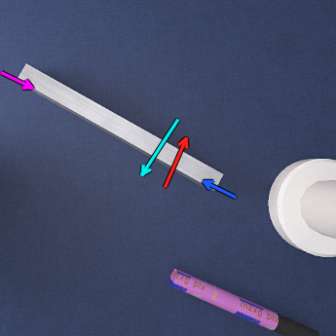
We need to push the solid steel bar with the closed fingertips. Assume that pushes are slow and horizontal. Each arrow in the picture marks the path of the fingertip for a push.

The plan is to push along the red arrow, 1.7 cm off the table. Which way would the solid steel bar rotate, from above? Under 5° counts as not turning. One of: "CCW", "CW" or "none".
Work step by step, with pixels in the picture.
The push goes from (165, 186) to (186, 138).
In the picture, it goes mostly up.
The center of mass is at (118, 127).
The push's line passes right of the center of mass.
Pushing up, right of the center of mass, turns it counterclockwise.
Answer: CCW
